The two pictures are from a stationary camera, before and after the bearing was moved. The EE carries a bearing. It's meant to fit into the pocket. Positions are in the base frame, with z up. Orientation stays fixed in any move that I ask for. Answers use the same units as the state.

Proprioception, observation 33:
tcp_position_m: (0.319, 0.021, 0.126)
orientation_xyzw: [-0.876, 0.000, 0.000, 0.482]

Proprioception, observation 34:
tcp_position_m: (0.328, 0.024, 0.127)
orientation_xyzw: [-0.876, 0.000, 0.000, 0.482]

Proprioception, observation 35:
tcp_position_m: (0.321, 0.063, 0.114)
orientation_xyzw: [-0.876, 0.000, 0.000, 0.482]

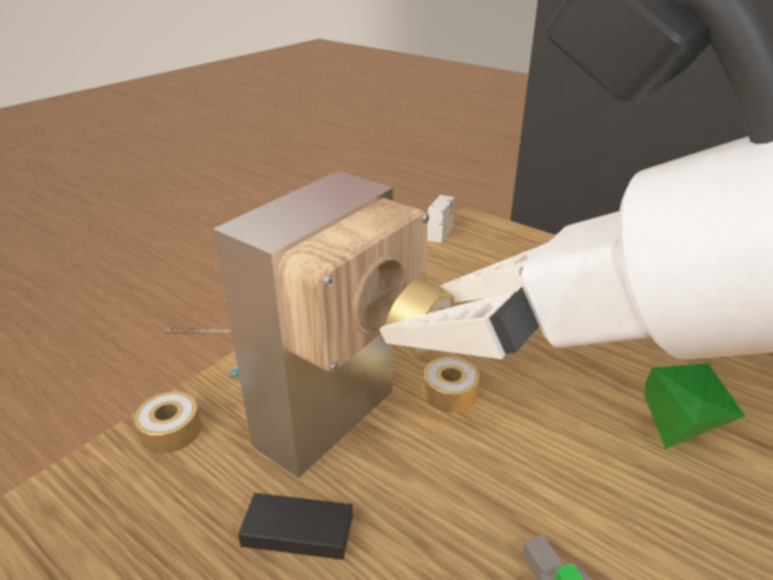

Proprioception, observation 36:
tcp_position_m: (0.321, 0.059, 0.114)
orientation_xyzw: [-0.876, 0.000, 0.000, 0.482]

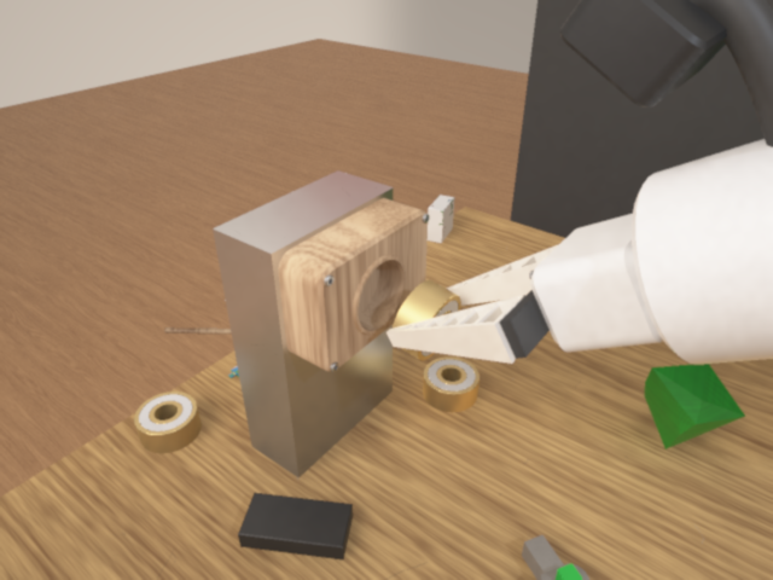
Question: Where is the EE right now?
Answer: (0.321, 0.059, 0.114)

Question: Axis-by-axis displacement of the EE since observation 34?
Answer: (-0.007, 0.035, -0.013)
